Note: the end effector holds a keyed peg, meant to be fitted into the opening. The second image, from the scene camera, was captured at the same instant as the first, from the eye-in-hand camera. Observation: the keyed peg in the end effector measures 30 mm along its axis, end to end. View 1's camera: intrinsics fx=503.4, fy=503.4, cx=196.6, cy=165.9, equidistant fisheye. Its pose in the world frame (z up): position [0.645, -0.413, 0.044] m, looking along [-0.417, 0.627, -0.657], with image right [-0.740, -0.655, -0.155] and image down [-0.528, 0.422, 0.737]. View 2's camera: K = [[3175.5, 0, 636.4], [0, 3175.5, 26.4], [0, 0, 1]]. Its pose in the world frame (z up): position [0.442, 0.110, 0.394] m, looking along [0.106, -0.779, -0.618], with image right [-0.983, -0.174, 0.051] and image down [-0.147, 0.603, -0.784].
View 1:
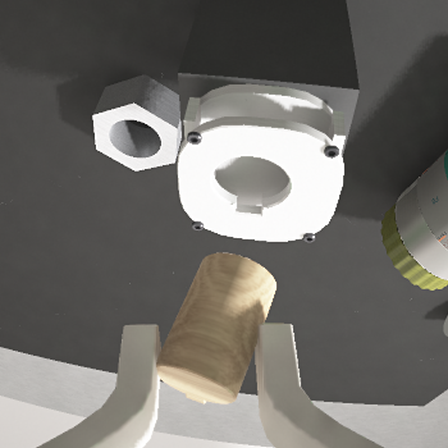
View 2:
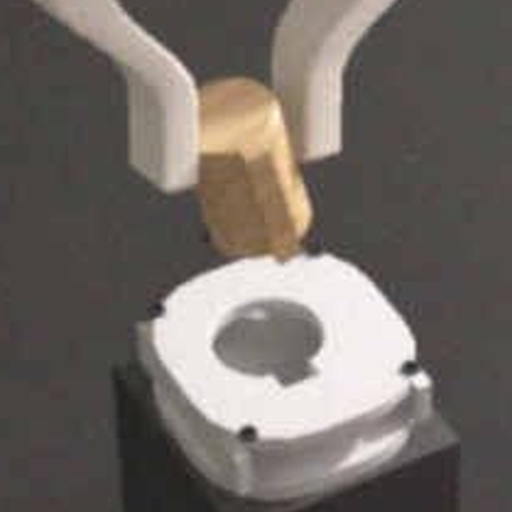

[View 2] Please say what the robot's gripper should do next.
Swing the keyed peg's back end 11° right and 6° farther from the camera, pivoting on its leading end. Then slide it straight in.
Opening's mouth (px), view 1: [250, 184]
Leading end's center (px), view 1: [238, 275]
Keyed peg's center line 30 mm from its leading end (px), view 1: [194, 384]
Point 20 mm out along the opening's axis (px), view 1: [243, 243]
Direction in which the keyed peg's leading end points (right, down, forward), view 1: [0.37, -0.70, 0.62]
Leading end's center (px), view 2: [260, 222]
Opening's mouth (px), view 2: [265, 336]
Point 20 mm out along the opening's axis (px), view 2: [263, 262]
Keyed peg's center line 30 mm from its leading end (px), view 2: [225, 116]
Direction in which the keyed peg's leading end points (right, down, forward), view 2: [0.13, 0.70, 0.70]
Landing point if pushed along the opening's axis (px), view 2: [263, 334]
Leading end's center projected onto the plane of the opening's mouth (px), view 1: [250, 183]
